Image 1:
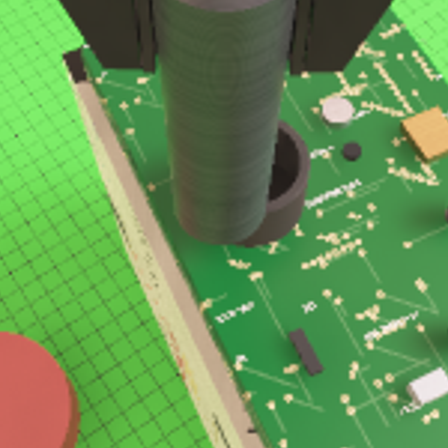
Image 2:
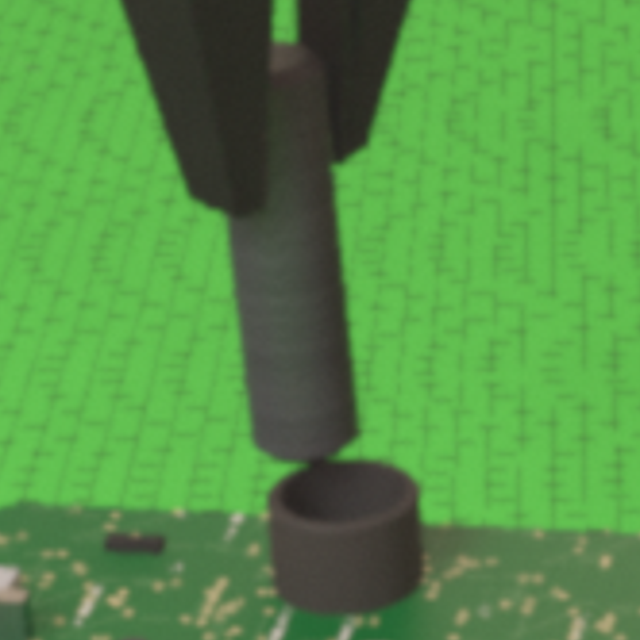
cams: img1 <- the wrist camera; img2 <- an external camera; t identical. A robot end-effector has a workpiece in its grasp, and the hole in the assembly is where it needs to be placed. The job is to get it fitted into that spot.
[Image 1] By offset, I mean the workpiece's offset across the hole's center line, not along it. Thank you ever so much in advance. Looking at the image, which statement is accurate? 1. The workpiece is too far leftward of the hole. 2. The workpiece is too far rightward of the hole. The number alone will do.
1
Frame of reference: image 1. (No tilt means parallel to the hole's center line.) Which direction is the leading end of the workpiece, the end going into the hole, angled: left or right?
left
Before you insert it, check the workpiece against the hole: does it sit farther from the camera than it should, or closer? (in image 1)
Closer
